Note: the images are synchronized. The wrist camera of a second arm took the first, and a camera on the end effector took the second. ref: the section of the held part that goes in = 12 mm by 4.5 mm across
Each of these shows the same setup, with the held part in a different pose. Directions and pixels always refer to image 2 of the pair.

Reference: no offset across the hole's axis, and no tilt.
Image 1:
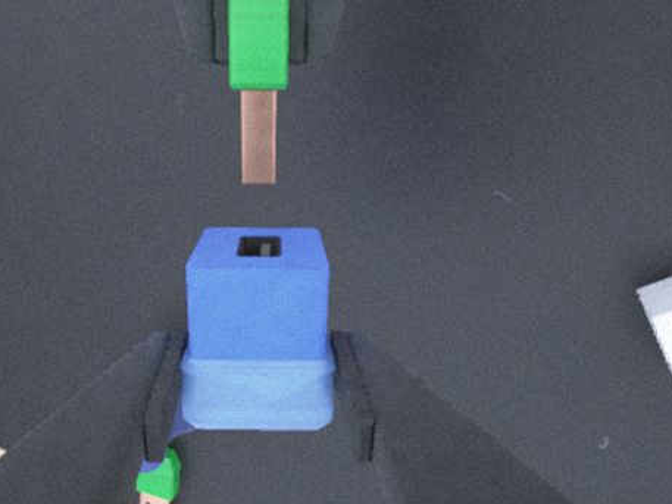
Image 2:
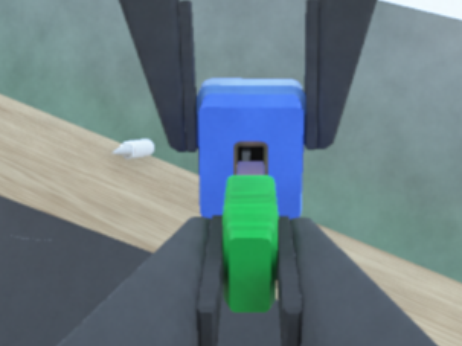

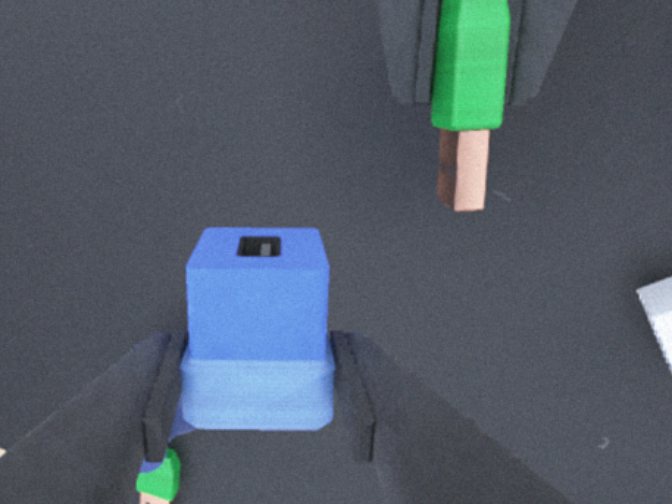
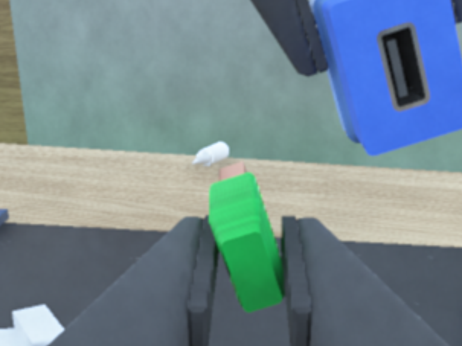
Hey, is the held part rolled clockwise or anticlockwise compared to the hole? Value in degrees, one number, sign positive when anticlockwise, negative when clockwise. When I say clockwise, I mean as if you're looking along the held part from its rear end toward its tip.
0
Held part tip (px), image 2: (241, 196)
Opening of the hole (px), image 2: (403, 67)
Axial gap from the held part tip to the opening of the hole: 4.4 mm

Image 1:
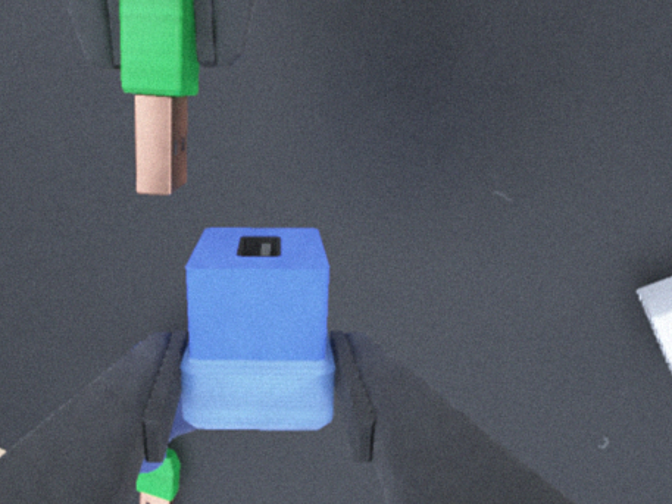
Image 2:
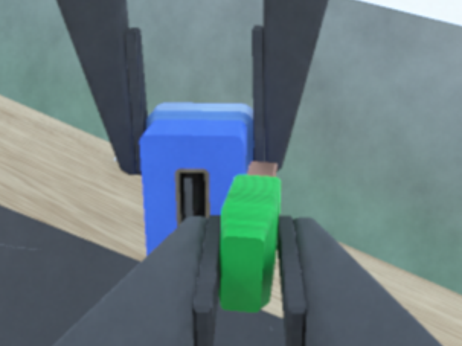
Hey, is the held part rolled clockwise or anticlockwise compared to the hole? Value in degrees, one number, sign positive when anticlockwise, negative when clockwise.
-2
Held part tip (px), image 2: (261, 195)
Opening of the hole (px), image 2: (192, 203)
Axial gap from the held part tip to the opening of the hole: 9.1 mm

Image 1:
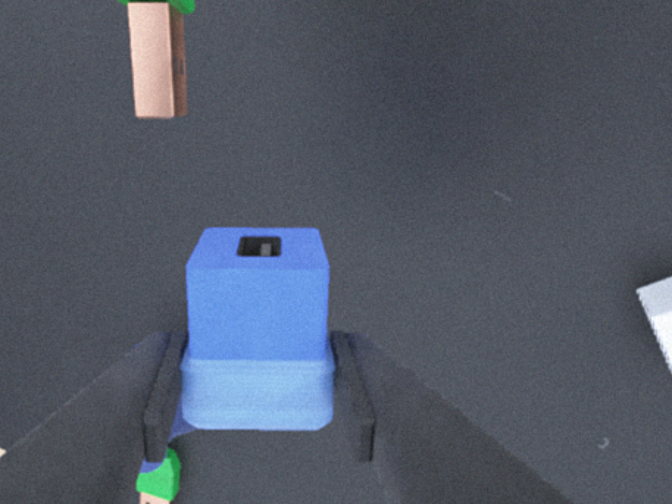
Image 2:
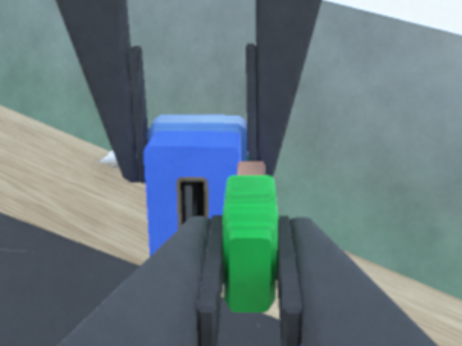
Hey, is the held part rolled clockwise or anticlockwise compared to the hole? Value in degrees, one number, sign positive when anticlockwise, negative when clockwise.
0
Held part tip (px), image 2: (250, 194)
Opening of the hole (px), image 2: (193, 209)
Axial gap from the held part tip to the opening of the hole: 18.5 mm

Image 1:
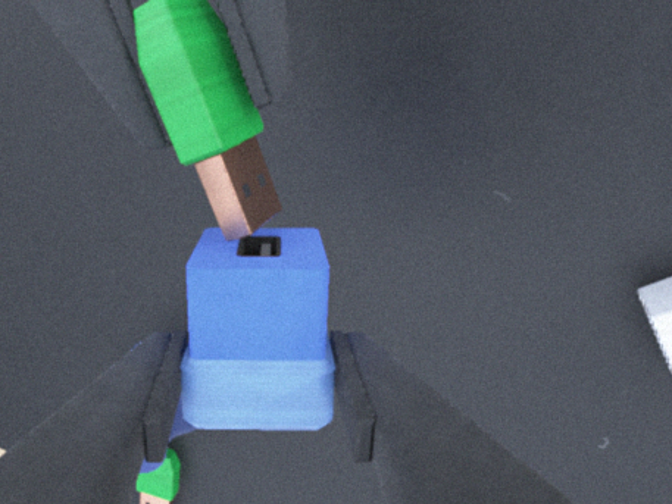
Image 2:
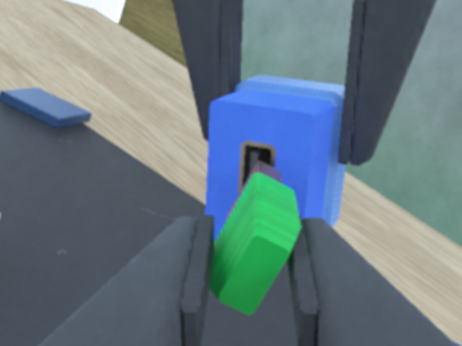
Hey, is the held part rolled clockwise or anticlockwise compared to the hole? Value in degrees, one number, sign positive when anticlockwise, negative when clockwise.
-25
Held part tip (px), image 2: (253, 194)
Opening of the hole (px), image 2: (255, 181)
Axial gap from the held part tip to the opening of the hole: 2.7 mm
